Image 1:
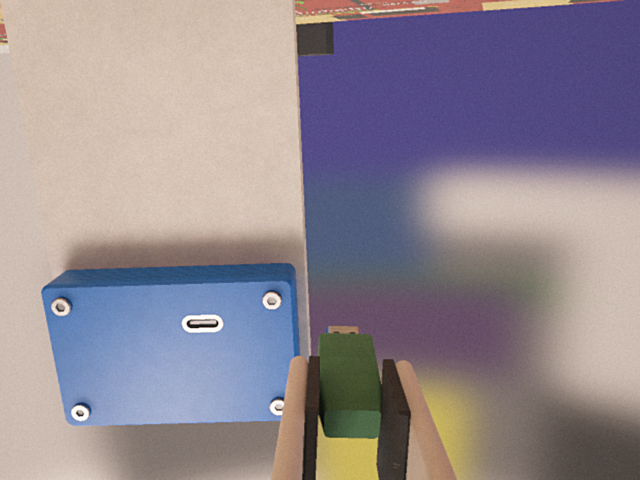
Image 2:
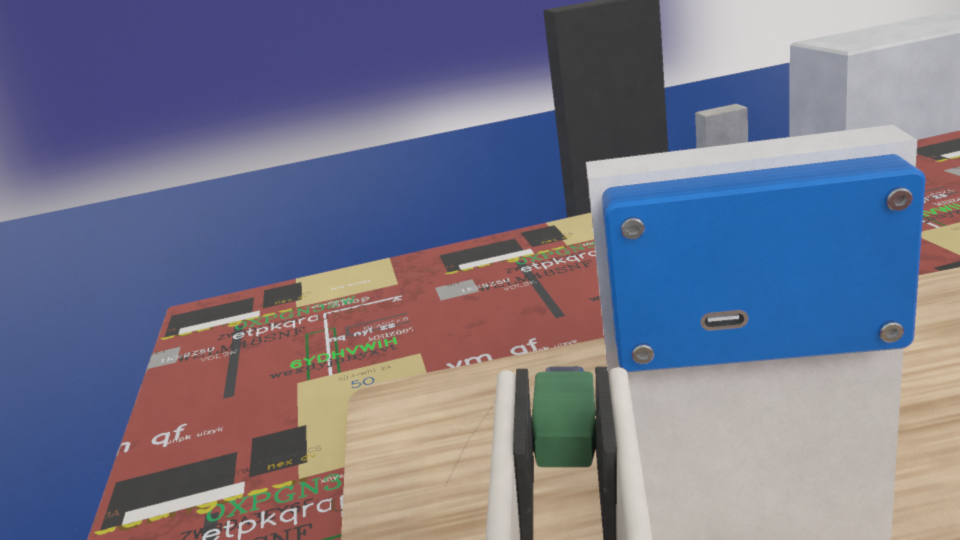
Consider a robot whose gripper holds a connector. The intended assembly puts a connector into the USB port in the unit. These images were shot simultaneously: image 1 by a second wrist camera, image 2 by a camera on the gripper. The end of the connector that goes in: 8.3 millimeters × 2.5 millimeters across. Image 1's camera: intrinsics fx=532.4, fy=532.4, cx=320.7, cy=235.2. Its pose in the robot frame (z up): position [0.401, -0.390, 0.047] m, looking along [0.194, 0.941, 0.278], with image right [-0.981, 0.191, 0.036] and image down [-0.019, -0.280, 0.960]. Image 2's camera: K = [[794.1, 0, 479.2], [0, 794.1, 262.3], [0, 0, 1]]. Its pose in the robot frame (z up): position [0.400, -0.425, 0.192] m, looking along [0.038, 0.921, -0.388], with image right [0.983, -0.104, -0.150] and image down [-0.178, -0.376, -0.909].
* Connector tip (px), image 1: (343, 330)
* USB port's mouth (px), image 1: (202, 323)
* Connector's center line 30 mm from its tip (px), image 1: (351, 417)
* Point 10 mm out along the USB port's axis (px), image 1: (193, 342)
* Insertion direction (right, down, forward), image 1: [0.01, -0.28, 0.96]
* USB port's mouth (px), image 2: (724, 320)
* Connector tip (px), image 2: (564, 371)
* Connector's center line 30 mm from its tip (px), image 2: (563, 446)
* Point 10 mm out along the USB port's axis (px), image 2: (733, 342)
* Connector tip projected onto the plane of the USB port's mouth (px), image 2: (563, 345)
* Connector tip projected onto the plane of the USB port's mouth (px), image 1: (341, 310)
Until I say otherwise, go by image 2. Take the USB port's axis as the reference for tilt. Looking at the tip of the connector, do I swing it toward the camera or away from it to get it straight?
Toward
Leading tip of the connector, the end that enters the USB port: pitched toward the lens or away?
Away
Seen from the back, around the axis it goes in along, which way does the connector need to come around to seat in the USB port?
Counterclockwise
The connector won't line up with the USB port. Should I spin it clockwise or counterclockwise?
Spin it 4.4° counterclockwise.
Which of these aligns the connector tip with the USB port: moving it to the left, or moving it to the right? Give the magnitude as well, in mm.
Right, 36 mm
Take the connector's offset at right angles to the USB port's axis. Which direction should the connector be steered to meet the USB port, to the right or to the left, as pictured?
It should be steered to the right.
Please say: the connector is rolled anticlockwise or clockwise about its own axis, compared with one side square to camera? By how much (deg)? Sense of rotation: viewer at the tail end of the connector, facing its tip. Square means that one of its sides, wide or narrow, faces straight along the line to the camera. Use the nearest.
Anticlockwise, 2.5°
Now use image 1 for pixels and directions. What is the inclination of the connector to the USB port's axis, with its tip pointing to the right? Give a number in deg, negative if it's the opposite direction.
-2.0
